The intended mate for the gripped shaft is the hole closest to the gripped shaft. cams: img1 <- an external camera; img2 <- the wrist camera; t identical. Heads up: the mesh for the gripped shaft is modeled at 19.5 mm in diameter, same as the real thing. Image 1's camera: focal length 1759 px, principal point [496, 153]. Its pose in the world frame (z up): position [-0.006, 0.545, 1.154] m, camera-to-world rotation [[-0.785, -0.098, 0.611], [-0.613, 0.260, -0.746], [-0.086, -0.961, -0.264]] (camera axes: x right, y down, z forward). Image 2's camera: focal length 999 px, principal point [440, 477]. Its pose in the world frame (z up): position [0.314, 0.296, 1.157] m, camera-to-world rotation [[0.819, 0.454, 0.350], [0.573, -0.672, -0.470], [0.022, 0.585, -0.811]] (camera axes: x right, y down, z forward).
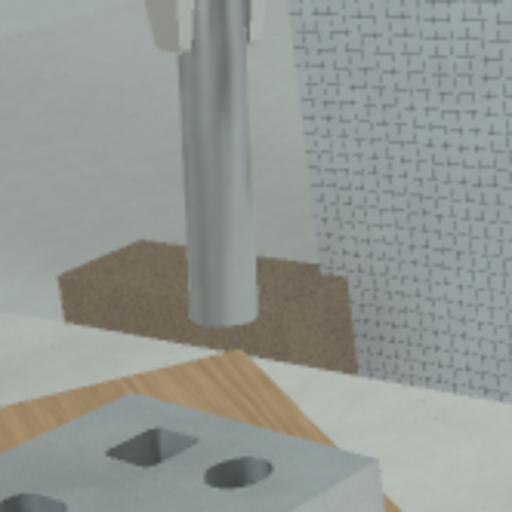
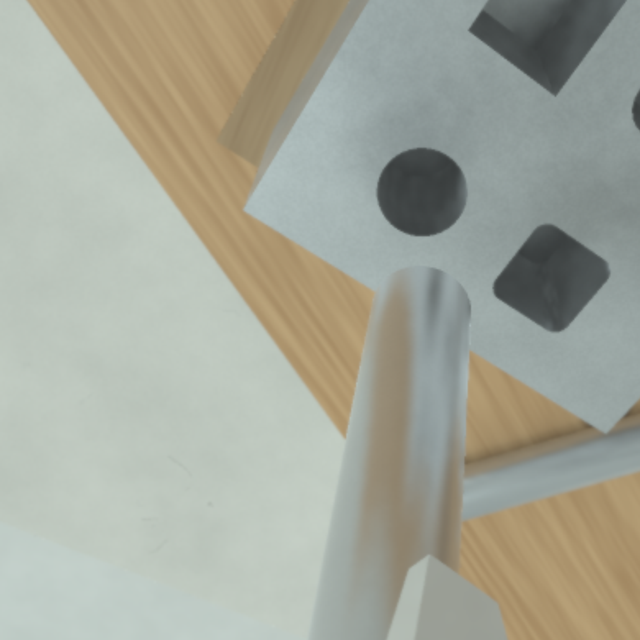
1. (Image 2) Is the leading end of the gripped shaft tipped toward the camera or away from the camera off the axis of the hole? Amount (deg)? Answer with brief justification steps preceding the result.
Leading end at [421, 310]
50 mm back along its center line: [402, 474]
If it were straight, that would be at [423, 455]
The difference has a component of 19.3 px away from the camera
At about 5.23 px/mm, that's 19.3 / 5.23 = 3.7 mm
Its rear end leans asin(3.7 / 50) = 4° that way, so its leading end points toward the camera
=> Toward, 4°

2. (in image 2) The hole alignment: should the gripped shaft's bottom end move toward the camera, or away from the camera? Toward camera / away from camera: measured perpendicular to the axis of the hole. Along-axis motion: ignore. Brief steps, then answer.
Image 2: leading end at [421, 310], hole at [422, 193]
Image 1: leading end at [224, 316], hole at [238, 472]
Let g be the gap along the axis, d the offset away from image 2's camera, and s the offset to the right in image 2
s ≈ -0.6 mm
In image 2 it looks 22.1 mm out along the axis: 0.34 g + 0.94 d = 22.1
In image 1 it looks 45.2 mm out along the axis: 0.91 g + 0.4 d + 0.1 s = 45.2
Solving: g = 46.9 mm, d = 6.6 mm
=> Toward

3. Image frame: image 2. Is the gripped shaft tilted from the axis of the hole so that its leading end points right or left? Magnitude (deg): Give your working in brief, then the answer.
Leading end at [421, 310]
50 mm back along its center line: [402, 474]
If it were straight, that would be at [423, 455]
The difference has a component of 21.9 px left
At about 6.39 px/mm, that's 21.9 / 6.39 = 3.4 mm
Its rear end leans asin(3.4 / 50) = 4° that way, so its leading end points right
=> Right, 4°

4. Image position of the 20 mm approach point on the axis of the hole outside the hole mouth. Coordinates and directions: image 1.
[229, 410]

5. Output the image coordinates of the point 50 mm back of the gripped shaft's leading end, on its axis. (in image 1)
[216, 149]

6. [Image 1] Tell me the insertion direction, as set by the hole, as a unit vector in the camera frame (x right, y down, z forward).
[0.09, 0.96, 0.26]

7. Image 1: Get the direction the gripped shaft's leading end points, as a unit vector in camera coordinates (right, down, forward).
[0.01, 0.98, 0.20]

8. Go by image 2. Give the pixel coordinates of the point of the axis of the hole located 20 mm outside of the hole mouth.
[422, 226]

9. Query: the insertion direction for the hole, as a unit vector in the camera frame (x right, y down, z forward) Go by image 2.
[-0.02, -0.59, 0.81]

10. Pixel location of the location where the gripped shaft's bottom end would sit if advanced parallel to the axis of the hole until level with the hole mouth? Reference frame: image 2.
[420, 220]

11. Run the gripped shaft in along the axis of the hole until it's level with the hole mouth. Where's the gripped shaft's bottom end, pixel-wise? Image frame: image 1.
[244, 462]

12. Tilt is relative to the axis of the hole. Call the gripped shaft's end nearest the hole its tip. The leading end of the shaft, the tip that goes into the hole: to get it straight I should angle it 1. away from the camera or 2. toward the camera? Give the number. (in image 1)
1

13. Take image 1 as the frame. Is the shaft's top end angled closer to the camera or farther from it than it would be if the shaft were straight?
It's angled farther from the camera.
